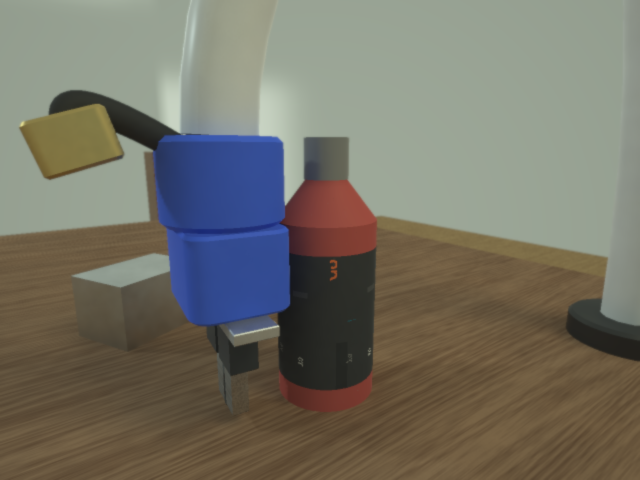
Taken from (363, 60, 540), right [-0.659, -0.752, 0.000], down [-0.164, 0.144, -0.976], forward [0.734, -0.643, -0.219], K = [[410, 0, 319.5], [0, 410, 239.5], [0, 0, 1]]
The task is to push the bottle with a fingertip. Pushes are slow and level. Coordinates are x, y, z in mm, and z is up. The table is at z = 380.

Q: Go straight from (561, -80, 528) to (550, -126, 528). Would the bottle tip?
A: Yes.
